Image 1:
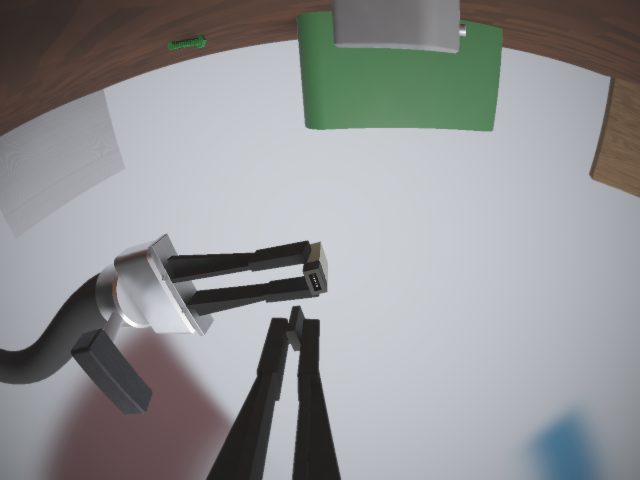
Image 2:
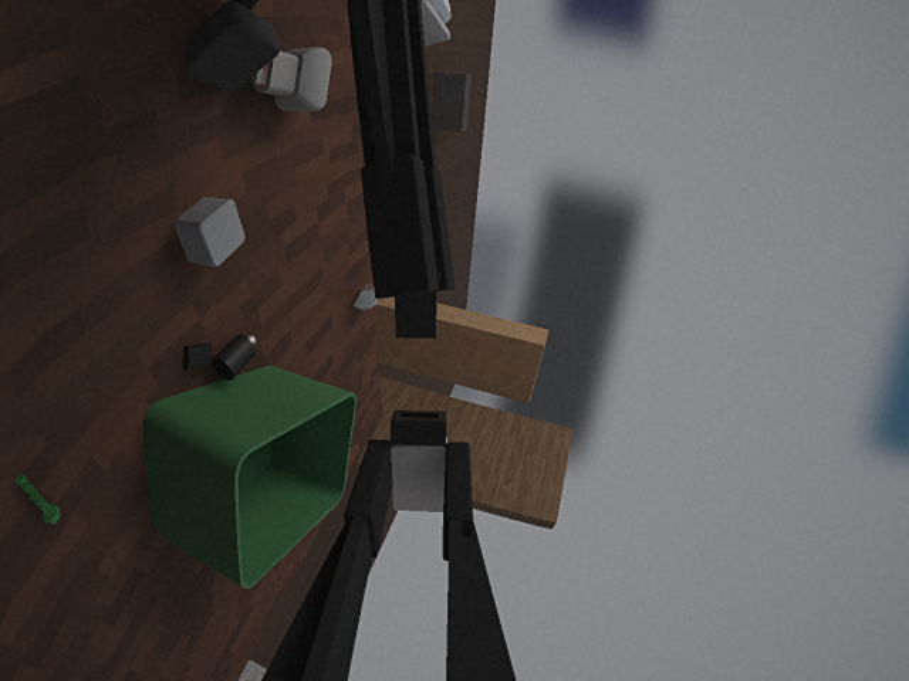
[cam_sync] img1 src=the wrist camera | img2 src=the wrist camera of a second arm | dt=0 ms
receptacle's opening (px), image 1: [315, 282]
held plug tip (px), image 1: [299, 314]
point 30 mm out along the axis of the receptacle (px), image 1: [312, 312]
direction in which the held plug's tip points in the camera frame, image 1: [0.08, -0.45, 0.89]
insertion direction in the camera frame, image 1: [0.03, -0.43, 0.90]
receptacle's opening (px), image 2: [419, 415]
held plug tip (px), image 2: [416, 337]
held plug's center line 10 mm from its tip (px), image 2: [416, 306]
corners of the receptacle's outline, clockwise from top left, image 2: [401, 412], [438, 413], [437, 418], [399, 417]
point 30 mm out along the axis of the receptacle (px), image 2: [419, 332]
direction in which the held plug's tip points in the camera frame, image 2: [-0.02, 0.97, 0.22]
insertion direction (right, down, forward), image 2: [-0.02, 0.98, 0.17]
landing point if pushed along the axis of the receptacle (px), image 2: [416, 422]
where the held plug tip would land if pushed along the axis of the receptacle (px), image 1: [303, 284]

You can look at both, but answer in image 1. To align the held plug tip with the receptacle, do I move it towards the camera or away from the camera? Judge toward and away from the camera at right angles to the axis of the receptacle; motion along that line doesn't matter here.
towards

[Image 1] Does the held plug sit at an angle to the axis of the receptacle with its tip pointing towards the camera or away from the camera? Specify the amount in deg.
1° towards

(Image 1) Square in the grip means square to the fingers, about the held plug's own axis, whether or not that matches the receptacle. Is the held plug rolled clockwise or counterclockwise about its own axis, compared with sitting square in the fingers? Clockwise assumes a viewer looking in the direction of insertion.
counterclockwise

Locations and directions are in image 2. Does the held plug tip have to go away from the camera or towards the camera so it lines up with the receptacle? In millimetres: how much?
7.3 mm away
